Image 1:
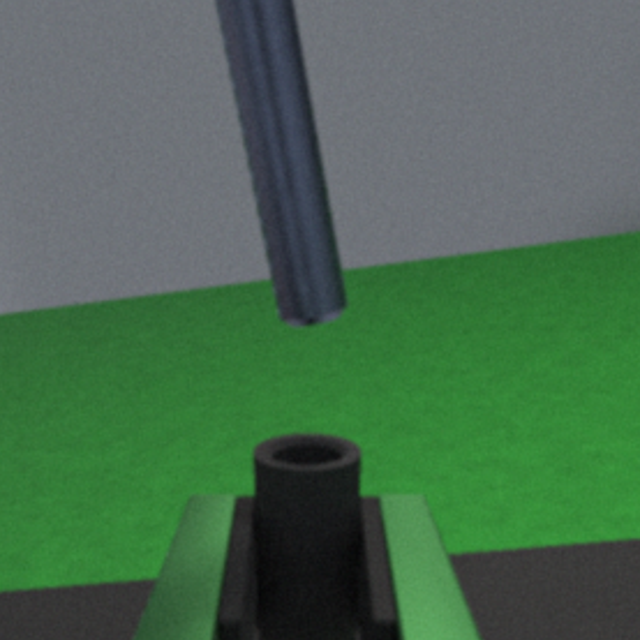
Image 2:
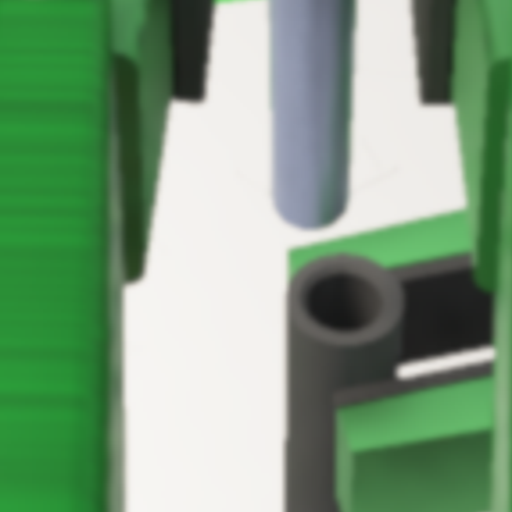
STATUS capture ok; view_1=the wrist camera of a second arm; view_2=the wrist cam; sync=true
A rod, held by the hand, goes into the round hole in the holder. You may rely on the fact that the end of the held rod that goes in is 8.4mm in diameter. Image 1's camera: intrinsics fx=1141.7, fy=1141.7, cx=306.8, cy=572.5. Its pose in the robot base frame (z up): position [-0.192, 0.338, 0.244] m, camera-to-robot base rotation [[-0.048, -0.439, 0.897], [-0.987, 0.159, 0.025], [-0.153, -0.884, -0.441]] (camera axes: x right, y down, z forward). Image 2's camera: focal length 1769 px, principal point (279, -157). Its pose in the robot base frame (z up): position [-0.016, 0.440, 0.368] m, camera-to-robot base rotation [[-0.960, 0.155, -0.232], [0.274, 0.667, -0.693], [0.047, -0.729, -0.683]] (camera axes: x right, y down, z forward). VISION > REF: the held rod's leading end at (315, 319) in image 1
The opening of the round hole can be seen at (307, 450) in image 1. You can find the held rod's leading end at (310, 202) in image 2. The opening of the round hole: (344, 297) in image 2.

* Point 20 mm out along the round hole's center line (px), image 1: (307, 285)
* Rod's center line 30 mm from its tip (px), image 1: (263, 47)
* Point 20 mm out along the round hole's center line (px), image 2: (349, 169)
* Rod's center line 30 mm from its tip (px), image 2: (312, 29)
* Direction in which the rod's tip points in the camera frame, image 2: [0.01, 0.69, 0.72]
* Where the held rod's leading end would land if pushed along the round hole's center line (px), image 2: (308, 297)
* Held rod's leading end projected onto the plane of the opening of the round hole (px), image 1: (314, 440)
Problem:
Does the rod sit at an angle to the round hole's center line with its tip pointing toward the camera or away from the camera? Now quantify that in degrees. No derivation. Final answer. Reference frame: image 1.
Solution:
Toward, 3°
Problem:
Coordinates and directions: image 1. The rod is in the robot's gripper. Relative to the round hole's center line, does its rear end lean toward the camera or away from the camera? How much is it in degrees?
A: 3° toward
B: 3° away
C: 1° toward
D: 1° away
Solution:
B
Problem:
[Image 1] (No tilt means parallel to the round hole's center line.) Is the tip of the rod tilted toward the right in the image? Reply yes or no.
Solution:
yes
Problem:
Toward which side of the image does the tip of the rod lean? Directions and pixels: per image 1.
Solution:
Right
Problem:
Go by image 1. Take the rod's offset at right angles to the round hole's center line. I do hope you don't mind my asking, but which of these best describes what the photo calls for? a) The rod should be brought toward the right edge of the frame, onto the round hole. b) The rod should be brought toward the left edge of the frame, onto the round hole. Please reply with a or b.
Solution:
b
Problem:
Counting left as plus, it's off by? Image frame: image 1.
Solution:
-1 mm
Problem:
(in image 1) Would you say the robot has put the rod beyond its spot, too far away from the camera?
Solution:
Yes
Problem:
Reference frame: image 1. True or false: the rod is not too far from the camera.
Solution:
False
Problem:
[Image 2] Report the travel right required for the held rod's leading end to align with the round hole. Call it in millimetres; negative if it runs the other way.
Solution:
+4
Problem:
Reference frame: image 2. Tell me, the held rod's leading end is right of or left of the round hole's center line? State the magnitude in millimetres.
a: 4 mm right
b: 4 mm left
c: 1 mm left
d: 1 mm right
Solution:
b
